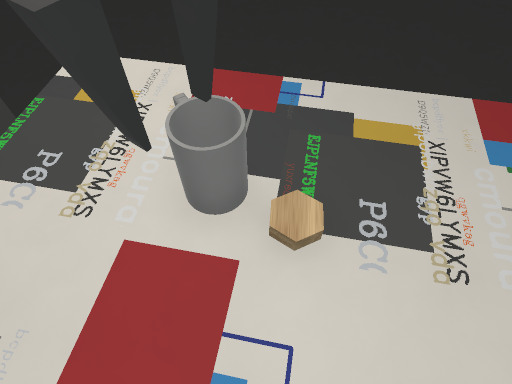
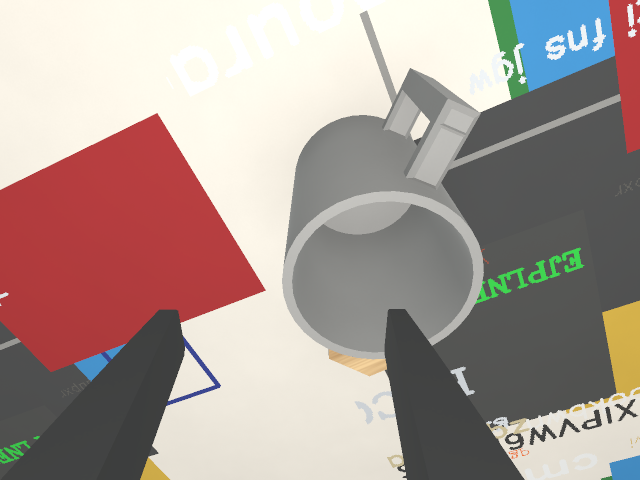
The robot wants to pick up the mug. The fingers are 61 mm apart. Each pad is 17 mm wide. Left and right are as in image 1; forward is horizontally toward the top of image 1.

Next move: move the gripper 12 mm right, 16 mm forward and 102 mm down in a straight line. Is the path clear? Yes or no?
No
